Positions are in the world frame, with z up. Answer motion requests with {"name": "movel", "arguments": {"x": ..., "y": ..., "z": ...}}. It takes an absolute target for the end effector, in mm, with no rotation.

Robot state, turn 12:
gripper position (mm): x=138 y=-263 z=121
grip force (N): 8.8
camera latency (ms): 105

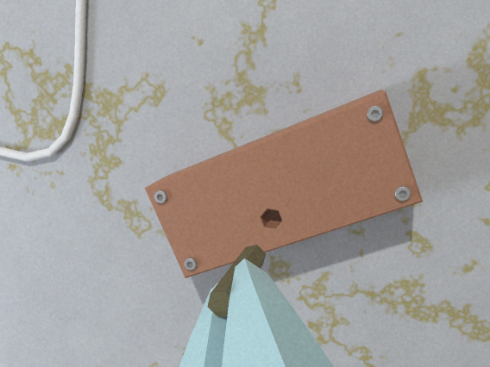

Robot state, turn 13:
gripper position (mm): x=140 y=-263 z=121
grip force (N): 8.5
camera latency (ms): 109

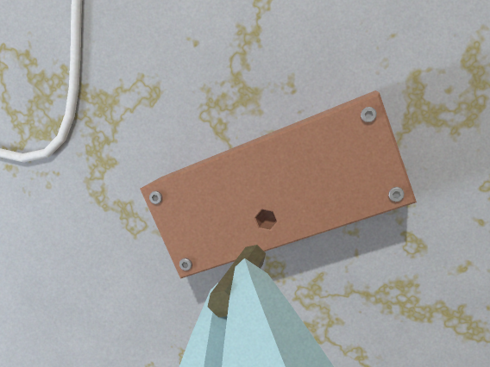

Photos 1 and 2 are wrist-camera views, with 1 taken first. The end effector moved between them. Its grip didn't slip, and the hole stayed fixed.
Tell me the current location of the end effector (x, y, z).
x=140 y=-263 z=121
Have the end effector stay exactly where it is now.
{"name": "movel", "arguments": {"x": 140, "y": -263, "z": 121}}
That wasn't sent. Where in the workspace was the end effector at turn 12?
x=138 y=-263 z=121
